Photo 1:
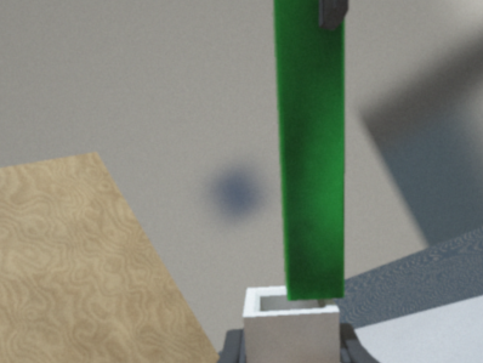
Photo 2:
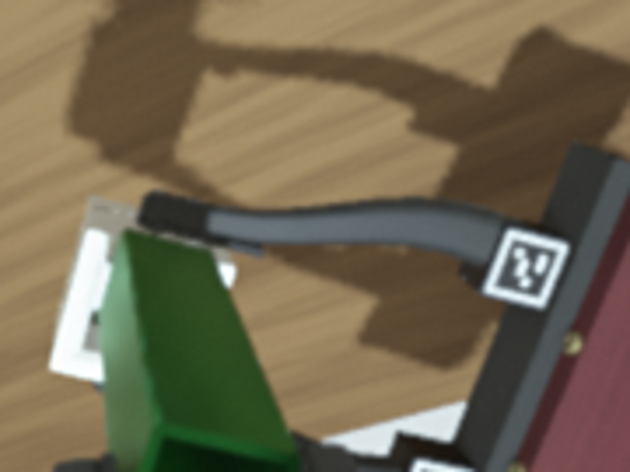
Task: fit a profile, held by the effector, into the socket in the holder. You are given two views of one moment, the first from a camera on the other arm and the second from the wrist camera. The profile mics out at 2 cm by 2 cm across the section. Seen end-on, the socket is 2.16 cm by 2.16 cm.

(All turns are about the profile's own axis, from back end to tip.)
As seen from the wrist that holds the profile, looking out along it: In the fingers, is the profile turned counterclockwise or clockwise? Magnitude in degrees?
20° clockwise

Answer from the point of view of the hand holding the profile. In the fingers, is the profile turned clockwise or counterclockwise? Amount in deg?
20° clockwise

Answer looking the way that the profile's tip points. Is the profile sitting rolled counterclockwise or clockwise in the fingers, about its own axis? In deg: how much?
20° clockwise

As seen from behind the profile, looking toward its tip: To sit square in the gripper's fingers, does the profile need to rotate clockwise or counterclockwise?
Counterclockwise
